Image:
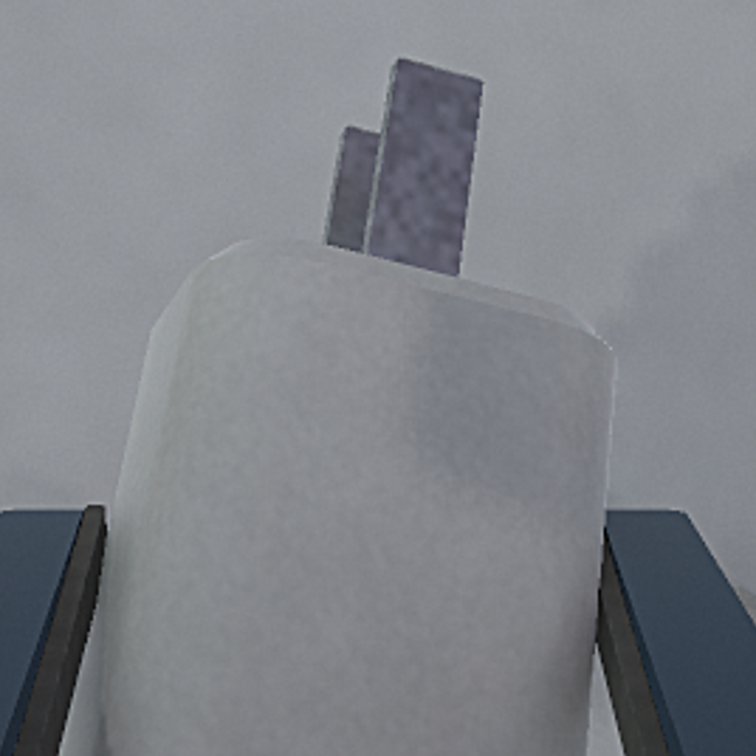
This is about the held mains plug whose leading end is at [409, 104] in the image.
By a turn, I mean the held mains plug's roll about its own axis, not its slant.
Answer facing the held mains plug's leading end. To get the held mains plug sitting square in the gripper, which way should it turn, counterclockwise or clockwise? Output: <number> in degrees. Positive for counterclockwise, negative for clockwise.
-16
